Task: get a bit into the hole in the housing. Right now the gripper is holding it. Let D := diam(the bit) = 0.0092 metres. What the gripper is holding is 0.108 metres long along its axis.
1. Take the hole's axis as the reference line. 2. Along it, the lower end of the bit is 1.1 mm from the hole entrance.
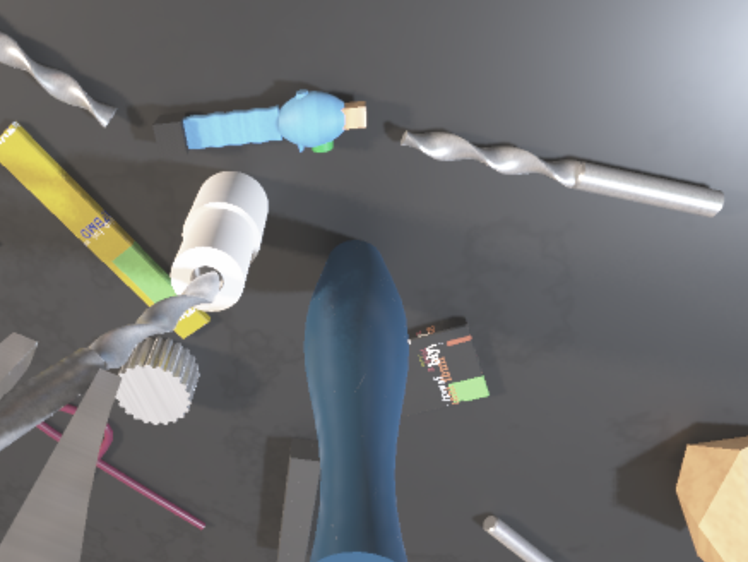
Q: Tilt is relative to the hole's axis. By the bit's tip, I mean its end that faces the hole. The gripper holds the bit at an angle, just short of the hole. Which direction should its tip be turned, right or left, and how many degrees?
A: Left, 22 degrees

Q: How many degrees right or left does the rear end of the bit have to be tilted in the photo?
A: 22° right.

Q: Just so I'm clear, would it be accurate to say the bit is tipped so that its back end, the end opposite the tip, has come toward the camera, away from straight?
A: Yes

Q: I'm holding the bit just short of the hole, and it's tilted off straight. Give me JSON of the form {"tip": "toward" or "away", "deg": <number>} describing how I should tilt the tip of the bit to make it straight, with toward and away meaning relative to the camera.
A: {"tip": "toward", "deg": 3}
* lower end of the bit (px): (213, 284)
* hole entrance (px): (207, 280)
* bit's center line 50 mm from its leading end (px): (116, 347)
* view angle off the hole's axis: 33°
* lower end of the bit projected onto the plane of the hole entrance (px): (214, 282)
